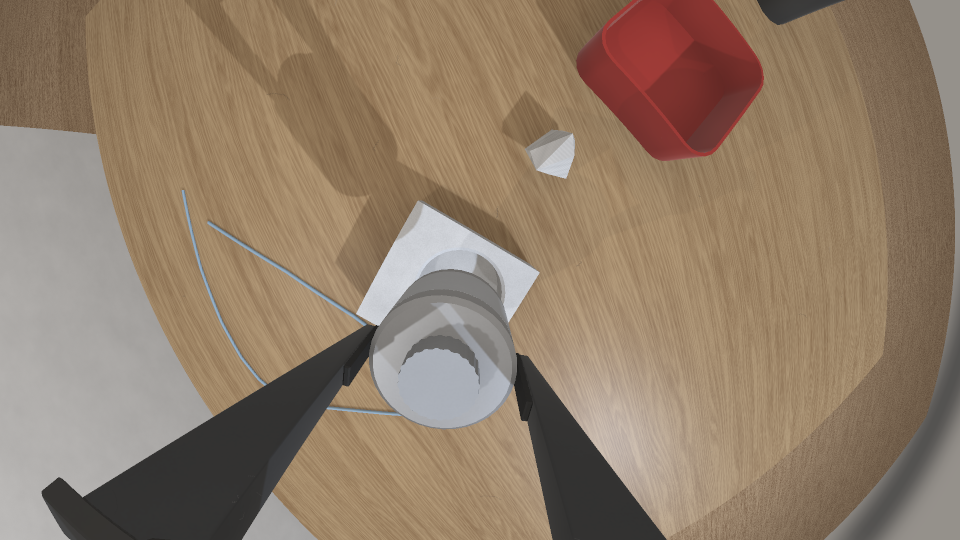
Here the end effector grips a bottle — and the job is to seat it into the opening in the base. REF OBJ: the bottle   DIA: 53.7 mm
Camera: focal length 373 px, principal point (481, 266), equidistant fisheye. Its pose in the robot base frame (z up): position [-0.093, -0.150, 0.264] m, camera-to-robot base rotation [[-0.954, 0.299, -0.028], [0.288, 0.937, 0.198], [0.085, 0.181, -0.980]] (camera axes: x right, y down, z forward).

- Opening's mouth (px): (459, 293)
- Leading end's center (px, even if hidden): (451, 322)
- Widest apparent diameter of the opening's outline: 86 px
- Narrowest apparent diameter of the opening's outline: 83 px
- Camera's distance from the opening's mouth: 24.0 cm
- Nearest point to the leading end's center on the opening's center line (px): (462, 323)
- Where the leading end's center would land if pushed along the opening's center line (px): (450, 292)
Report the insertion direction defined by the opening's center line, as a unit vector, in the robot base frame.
[0.00, 0.00, -1.00]
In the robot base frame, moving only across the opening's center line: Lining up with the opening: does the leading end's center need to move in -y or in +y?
+y
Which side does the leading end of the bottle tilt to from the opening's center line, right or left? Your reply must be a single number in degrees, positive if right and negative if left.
4
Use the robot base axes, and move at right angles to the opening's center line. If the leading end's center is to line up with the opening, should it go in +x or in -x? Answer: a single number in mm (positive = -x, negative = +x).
5.2
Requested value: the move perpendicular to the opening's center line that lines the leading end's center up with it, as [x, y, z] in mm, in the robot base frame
[-5.2, 2.5, 0.0]
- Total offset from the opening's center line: 5.7 mm
